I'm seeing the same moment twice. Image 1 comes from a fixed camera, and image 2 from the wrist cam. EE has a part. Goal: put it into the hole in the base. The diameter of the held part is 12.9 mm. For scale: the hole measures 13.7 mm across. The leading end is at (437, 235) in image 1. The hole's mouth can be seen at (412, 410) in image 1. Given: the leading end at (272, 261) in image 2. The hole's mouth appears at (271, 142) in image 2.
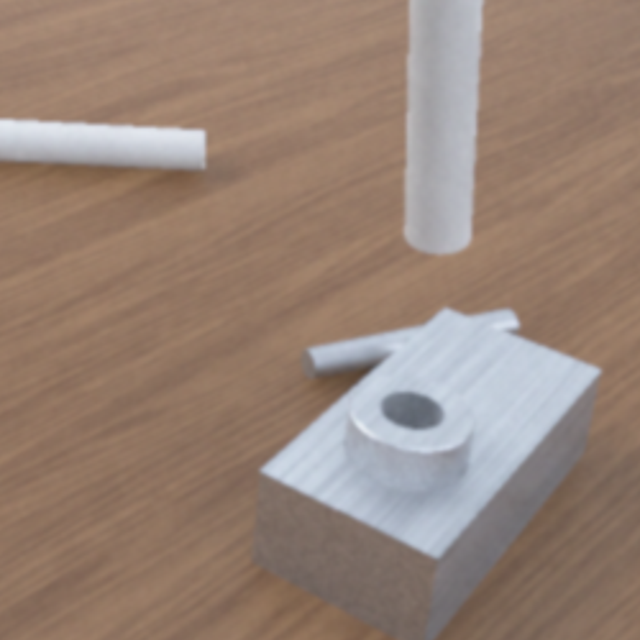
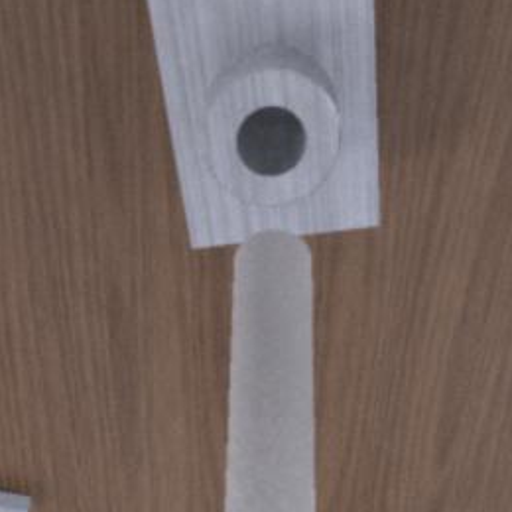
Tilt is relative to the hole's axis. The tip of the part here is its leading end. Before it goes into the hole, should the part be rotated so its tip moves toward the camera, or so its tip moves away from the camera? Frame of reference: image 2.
It should be rotated so its tip moves away from the camera.
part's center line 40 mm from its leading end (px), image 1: (444, 57)
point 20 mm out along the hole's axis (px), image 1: (424, 329)
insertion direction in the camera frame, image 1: [-0.07, 0.92, 0.39]
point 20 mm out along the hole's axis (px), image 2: (272, 195)
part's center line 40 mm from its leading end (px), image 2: (270, 444)
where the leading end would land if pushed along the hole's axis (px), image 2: (270, 141)
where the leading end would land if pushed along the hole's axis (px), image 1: (412, 410)

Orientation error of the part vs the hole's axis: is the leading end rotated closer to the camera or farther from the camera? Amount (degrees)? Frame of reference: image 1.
farther, 7.2°
